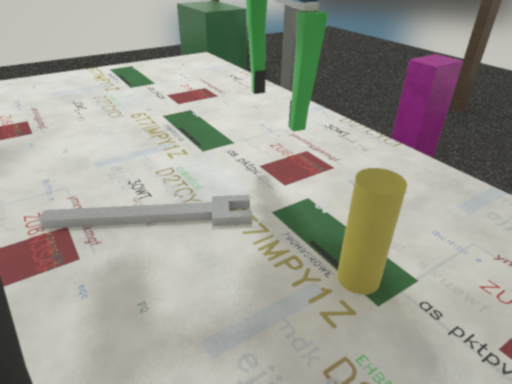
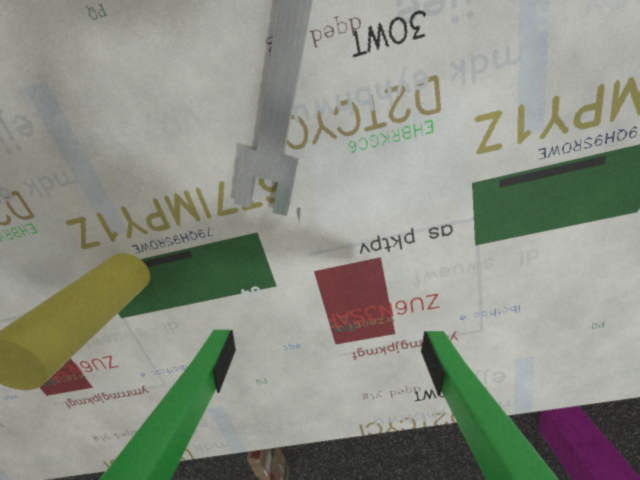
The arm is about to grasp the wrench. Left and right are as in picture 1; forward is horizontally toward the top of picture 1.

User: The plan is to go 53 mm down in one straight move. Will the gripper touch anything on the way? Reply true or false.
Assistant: false
